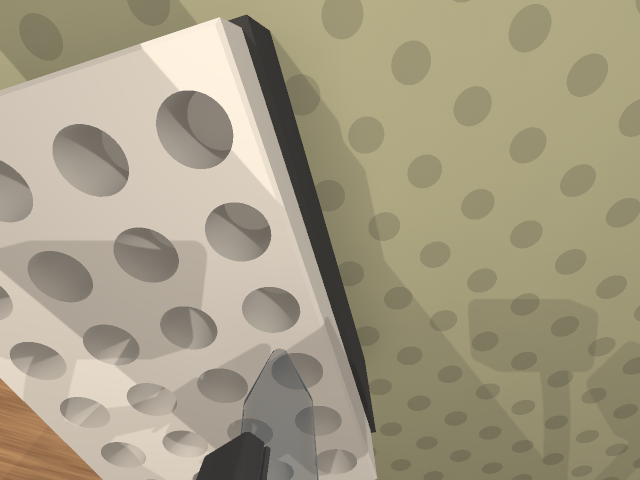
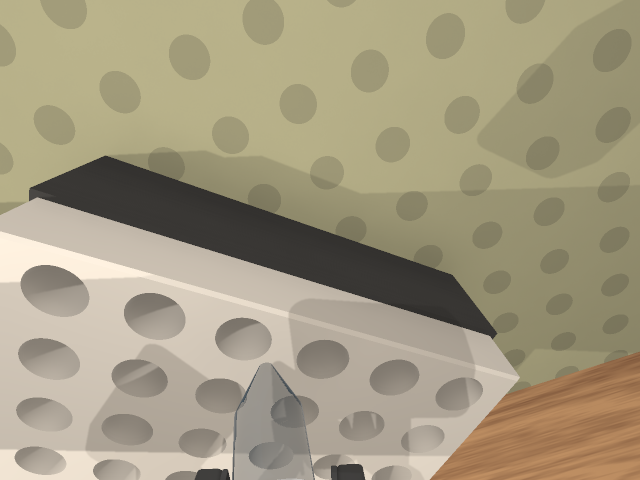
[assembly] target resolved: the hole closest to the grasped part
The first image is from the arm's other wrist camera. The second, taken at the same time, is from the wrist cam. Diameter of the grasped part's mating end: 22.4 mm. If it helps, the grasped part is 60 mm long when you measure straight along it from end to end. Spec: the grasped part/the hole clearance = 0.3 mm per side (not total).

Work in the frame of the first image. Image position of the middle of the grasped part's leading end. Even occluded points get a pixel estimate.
[279, 353]

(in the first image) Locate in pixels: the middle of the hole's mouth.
[271, 310]

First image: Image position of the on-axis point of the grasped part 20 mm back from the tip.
[278, 404]

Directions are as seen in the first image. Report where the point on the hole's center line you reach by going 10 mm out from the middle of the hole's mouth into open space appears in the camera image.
[267, 328]

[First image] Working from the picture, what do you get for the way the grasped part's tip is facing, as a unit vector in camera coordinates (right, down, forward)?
[-0.09, -0.55, 0.83]

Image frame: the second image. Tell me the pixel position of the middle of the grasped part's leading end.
[265, 368]

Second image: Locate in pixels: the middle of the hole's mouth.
[243, 339]

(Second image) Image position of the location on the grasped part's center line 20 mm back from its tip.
[269, 414]

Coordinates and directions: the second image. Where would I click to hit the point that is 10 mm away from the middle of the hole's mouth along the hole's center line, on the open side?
[240, 358]

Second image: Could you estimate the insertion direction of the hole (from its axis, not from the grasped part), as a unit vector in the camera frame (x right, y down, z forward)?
[-0.06, -0.44, 0.89]

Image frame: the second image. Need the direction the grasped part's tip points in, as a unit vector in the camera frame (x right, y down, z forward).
[-0.19, -0.43, 0.88]

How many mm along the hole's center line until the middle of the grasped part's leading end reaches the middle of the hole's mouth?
13.1 mm

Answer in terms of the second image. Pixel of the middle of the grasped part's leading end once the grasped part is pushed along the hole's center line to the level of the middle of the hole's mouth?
[268, 343]

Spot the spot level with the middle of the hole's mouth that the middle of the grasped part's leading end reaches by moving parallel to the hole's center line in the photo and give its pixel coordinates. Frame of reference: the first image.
[282, 329]

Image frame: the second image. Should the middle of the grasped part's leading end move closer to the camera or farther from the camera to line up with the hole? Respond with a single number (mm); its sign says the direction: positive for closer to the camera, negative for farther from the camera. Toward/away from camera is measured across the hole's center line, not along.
+0.4

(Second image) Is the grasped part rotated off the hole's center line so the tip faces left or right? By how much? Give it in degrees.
8° left

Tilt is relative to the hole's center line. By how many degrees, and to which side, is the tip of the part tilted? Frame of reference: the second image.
8° to the left
